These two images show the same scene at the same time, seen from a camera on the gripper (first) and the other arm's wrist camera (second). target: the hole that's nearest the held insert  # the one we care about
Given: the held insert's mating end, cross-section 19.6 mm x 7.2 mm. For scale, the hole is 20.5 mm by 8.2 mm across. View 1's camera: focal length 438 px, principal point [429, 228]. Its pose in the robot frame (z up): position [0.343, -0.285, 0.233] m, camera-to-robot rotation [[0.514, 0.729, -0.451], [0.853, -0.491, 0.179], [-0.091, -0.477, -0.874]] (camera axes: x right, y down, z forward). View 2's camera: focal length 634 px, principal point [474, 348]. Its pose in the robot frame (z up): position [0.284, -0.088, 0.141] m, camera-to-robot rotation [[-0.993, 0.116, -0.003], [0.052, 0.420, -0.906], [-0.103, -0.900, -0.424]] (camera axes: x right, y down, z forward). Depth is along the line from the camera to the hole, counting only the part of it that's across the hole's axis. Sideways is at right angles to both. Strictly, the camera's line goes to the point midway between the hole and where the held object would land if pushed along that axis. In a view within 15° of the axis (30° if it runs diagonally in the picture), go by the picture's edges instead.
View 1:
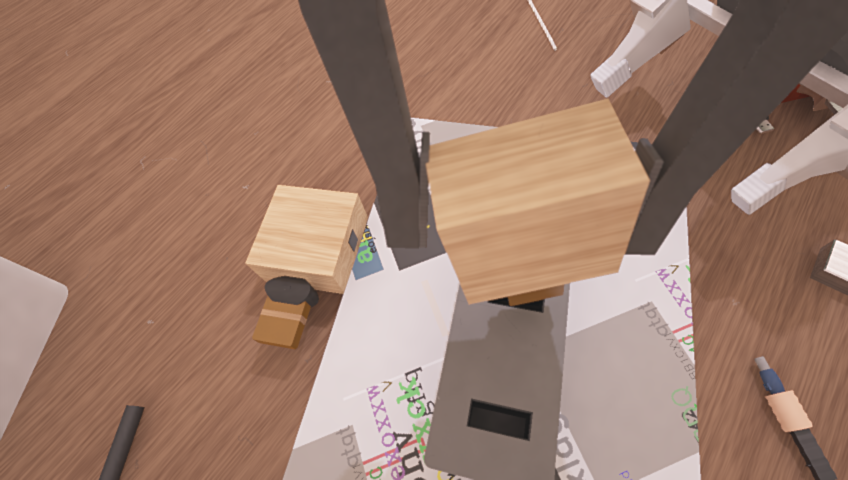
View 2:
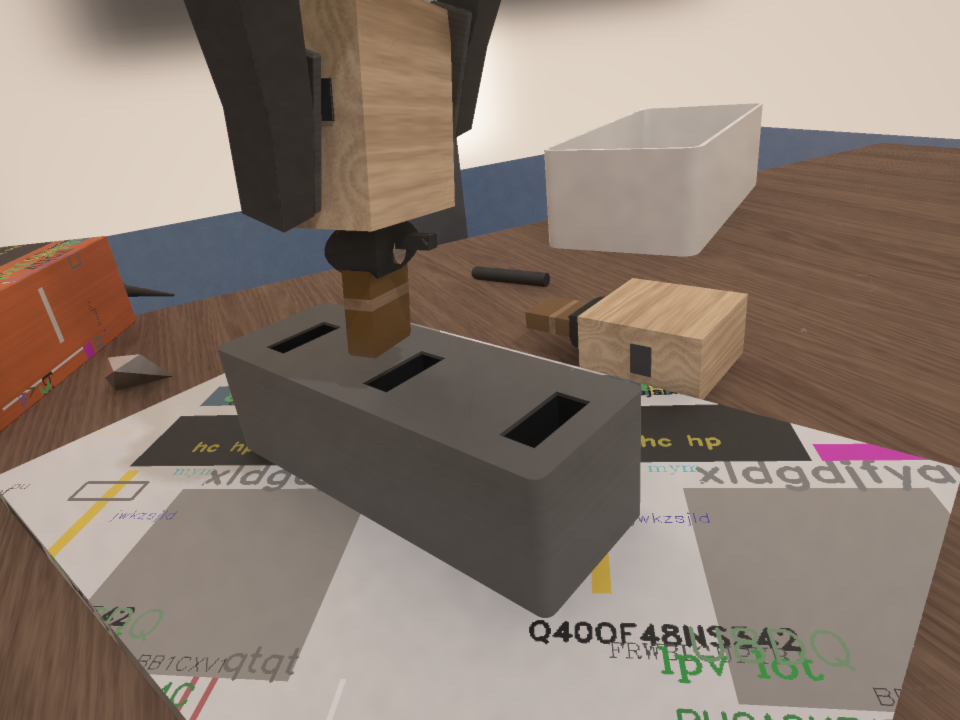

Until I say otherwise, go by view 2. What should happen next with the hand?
Tilt the held insert's top 6 deg left and 5 deg toward the camera, pivoting on its tip. Turn it 21 deg clockwise, as seen from its top. Shift the held insert 0.0049 m right and 0.0030 m away from the camera. Then guide it straight in.

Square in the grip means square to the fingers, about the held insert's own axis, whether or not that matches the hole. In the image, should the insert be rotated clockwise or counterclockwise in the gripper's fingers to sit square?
clockwise

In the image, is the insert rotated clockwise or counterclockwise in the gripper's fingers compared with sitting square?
counterclockwise
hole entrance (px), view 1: [516, 296]
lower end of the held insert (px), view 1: [534, 292]
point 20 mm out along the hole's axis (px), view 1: [521, 277]
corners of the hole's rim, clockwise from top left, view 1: [492, 282], [544, 291], [542, 311], [489, 301]
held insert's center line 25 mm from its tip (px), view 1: [532, 263]
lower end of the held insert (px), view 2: [381, 345]
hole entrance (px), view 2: [405, 370]
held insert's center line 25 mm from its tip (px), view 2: [374, 246]
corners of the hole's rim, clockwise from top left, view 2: [365, 383], [421, 352], [442, 358], [386, 390]
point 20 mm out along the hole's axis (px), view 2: [393, 300]
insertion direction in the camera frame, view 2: [0.10, 0.90, 0.42]
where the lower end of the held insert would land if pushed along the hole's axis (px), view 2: [387, 378]
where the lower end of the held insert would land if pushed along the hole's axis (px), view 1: [531, 300]

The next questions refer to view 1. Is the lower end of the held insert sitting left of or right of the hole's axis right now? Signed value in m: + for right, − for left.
0.0057
